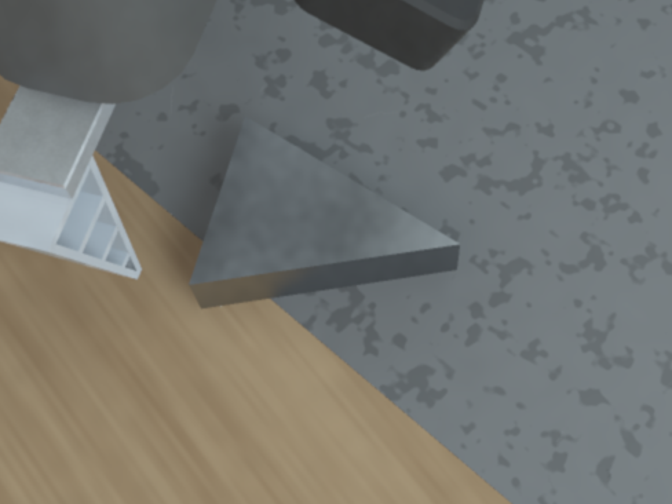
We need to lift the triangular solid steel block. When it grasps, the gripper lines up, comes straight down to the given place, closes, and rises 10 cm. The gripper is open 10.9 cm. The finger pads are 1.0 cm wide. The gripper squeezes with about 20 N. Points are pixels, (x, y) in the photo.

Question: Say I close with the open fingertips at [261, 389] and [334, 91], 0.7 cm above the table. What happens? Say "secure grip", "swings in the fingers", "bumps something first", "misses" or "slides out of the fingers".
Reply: secure grip
